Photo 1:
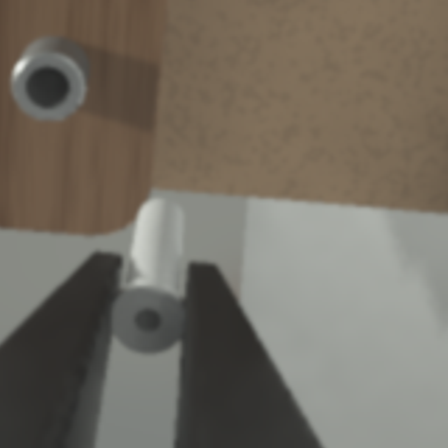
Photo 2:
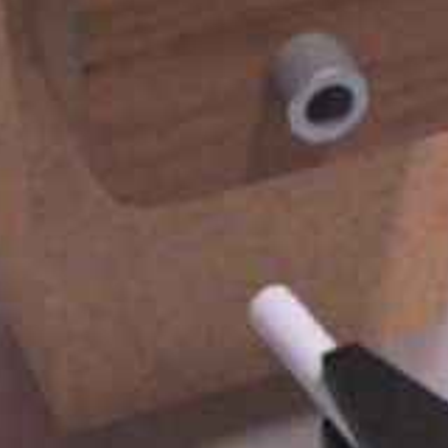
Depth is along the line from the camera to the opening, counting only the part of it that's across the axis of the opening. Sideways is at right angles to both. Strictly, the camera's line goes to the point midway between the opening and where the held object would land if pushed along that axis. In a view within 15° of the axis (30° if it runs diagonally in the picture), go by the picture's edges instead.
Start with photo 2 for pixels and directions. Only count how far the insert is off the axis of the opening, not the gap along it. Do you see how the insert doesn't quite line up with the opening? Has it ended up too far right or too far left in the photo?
It's ended up too far left.
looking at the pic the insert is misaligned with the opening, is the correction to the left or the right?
to the right
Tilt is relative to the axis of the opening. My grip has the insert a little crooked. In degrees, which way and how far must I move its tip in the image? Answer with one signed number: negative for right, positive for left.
-8°
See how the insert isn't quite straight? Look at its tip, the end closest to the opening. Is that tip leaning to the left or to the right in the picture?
Left
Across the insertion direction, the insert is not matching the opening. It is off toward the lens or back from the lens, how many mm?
Back from the lens, 12 mm.
